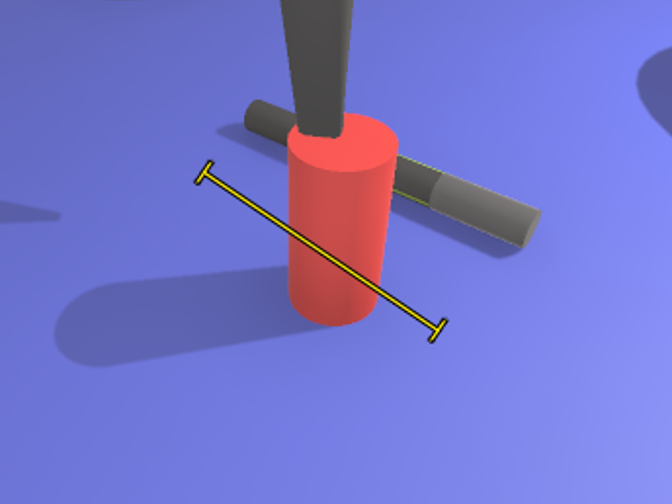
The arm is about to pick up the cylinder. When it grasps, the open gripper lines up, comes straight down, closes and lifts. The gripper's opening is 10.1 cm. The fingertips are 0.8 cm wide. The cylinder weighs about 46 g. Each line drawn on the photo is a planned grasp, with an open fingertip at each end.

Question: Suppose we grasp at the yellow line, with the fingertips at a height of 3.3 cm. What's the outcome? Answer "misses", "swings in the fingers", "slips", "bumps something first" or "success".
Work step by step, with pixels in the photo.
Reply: Open fingertips: [204, 172] and [437, 330]
Way in: clear.
The fingers overlap it by 3.0 cm from their tips.
They meet a corner or a slope.
That's too steep for friction to hold.
Answer: slips
